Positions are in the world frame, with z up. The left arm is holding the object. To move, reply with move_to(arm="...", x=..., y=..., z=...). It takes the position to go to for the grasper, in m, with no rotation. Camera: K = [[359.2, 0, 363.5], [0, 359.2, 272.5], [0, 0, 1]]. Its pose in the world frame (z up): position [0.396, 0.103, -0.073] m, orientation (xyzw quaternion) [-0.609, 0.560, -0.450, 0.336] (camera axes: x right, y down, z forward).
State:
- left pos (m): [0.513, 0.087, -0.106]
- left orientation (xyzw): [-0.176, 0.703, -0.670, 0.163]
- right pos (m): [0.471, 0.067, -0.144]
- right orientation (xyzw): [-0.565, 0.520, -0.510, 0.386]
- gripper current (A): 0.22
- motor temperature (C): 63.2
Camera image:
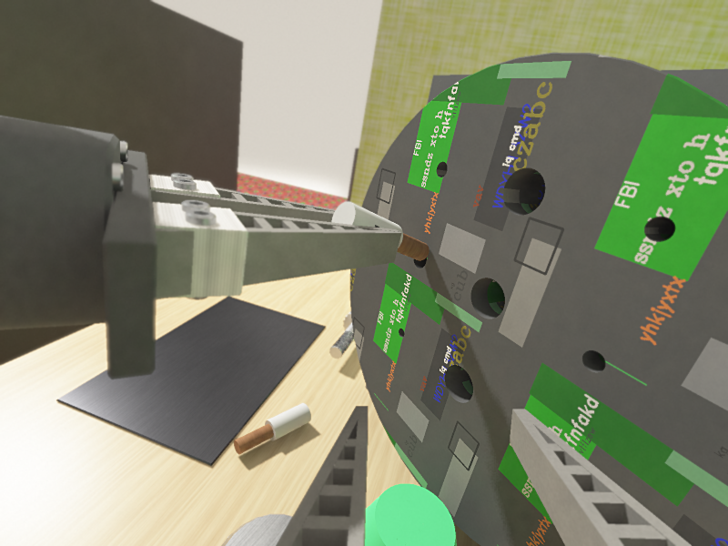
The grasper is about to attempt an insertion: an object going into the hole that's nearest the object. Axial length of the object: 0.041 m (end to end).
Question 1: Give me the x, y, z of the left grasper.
[0.513, 0.087, -0.106]
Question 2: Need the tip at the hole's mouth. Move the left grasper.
move_to(arm="left", x=0.516, y=0.086, z=-0.110)
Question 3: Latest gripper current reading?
0.22 A
